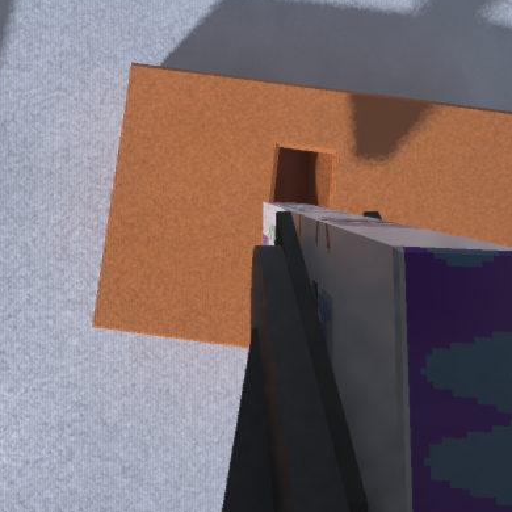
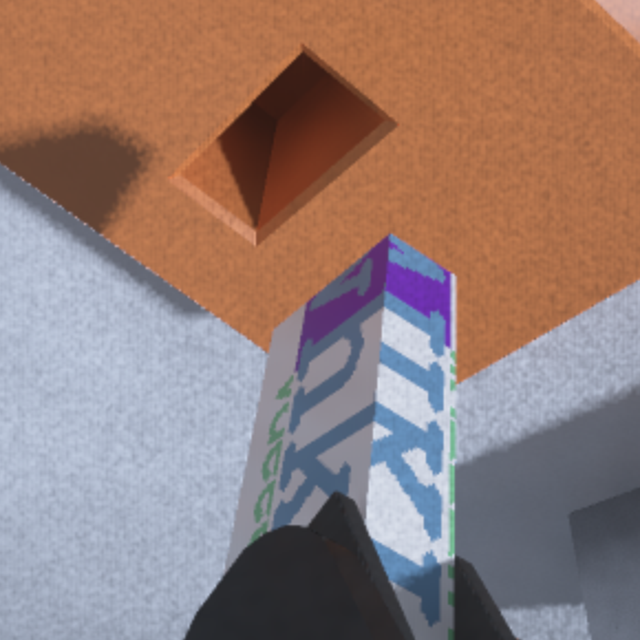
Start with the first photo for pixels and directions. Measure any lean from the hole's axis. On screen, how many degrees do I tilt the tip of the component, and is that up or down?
5°, up
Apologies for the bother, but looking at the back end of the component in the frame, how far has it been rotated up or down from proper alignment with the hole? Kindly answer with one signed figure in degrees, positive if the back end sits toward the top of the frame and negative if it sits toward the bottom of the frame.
+5°
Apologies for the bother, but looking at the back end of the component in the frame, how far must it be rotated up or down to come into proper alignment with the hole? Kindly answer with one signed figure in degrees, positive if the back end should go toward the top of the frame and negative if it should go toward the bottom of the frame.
-5°
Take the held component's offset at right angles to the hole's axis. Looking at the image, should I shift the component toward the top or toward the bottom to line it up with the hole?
Shift it toward the top of the image.
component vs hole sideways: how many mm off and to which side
7.9 mm, left
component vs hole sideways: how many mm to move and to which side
7.9 mm, right
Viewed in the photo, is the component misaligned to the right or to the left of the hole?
Left
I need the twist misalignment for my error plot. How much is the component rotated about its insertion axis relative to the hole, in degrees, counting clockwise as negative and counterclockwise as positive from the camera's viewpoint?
5°
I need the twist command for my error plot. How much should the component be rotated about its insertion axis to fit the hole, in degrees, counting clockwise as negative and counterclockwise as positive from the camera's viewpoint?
-5°
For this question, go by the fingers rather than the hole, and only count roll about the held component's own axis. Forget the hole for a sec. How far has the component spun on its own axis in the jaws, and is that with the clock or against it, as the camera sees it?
2 degrees with the clock
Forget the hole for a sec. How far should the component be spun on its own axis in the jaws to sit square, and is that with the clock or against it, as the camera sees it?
2 degrees against the clock
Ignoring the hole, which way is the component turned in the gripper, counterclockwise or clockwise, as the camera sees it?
It's turned clockwise in the gripper.
